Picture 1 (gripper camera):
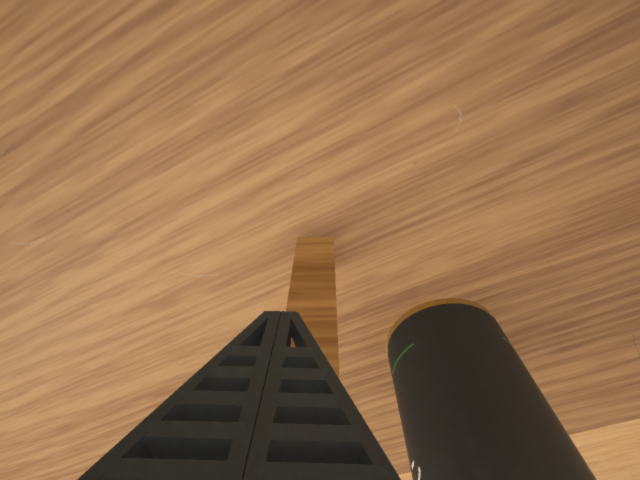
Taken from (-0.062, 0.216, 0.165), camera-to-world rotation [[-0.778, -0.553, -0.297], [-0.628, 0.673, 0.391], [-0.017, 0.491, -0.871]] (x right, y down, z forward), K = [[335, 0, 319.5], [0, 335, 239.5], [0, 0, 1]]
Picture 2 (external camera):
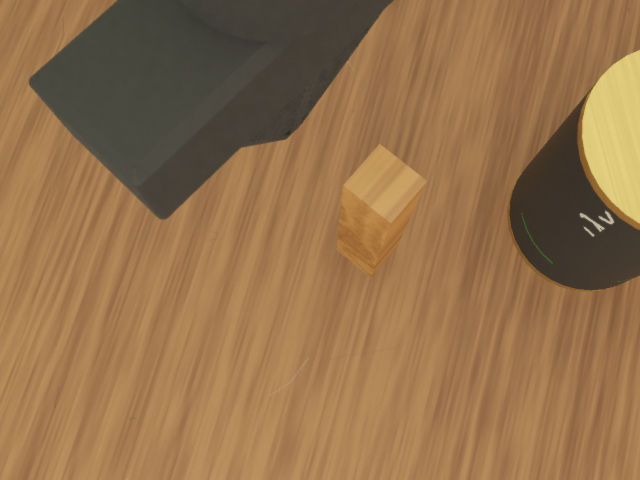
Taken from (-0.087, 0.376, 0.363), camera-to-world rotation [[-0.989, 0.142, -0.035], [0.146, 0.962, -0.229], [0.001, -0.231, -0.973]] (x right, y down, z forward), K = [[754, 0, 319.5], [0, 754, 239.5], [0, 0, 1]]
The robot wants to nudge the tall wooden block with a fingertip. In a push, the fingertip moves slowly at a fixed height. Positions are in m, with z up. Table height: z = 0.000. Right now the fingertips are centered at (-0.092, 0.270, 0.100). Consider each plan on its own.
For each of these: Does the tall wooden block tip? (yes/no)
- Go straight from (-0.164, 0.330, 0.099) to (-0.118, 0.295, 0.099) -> yes
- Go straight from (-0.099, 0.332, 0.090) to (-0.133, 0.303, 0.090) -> yes
